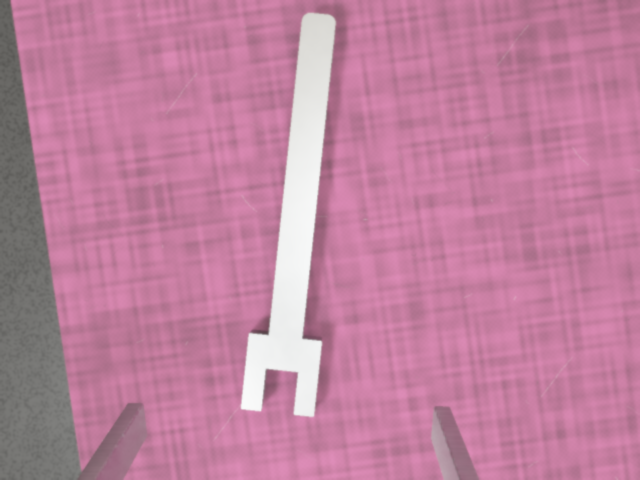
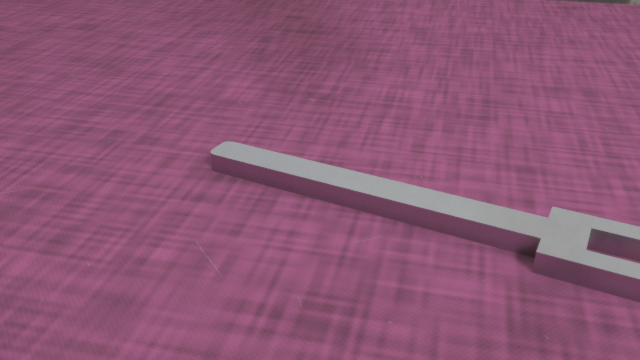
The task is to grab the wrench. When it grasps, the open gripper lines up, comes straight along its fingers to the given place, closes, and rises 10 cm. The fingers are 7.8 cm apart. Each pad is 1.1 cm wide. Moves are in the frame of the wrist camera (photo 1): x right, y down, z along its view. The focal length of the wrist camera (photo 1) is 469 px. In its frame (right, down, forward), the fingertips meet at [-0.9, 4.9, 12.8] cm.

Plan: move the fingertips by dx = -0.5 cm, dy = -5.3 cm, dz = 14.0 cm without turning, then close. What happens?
The fingers miss it, and close on air.

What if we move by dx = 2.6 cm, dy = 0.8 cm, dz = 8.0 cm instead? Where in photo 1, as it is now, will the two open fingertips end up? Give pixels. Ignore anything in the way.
[272, 368] and [448, 370]

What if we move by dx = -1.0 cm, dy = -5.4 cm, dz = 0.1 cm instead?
[114, 221] and [395, 222]
